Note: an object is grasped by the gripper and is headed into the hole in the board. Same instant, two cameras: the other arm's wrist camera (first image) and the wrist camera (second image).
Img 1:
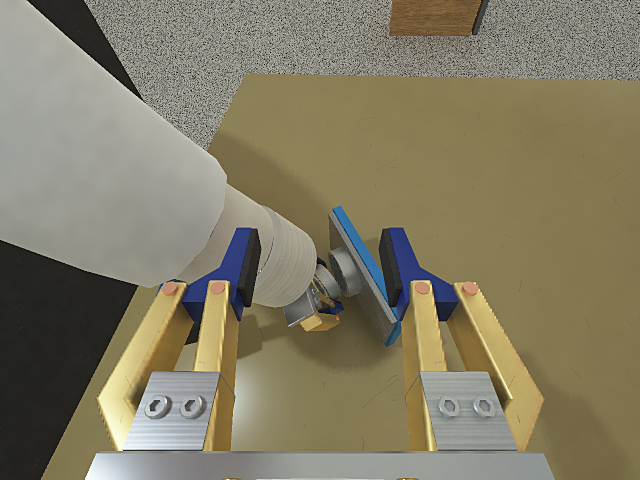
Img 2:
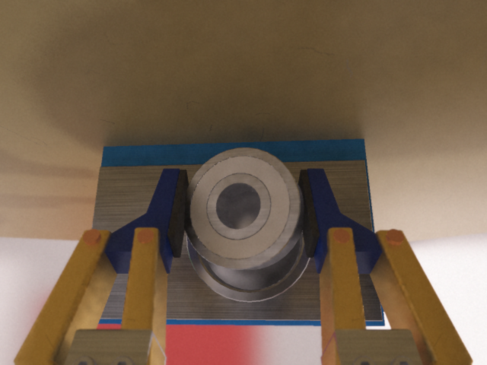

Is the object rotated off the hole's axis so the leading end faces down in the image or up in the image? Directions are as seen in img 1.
Up
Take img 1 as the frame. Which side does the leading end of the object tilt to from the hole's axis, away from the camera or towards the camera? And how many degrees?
6° away
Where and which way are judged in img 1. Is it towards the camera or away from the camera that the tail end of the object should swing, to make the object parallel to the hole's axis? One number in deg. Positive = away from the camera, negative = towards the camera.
6
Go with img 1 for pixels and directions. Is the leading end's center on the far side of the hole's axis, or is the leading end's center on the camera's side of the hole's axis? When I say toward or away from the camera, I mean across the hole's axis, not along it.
Far side
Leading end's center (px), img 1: [329, 280]
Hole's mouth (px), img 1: [337, 274]
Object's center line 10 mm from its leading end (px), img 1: [321, 286]
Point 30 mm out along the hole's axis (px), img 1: [309, 286]
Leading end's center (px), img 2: [248, 212]
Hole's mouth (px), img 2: [248, 234]
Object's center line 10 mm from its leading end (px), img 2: [240, 206]
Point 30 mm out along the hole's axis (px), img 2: [242, 221]
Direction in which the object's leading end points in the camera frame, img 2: [0.30, 0.25, 0.92]
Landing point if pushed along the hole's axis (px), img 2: [250, 216]
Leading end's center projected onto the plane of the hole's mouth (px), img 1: [337, 277]
